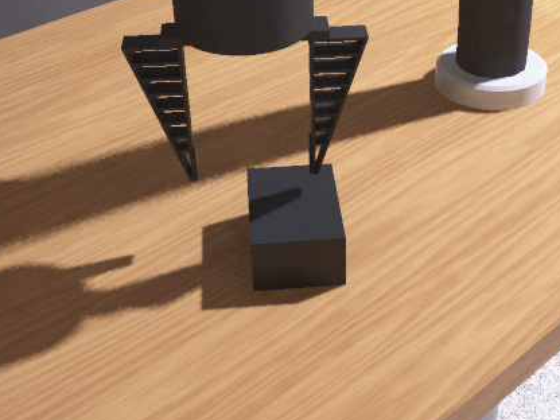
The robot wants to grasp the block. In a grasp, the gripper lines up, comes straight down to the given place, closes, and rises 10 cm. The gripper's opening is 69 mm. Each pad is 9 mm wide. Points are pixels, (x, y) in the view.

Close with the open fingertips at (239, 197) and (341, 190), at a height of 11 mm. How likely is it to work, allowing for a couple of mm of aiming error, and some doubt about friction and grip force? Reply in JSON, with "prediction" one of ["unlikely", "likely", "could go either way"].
{"prediction": "could go either way"}
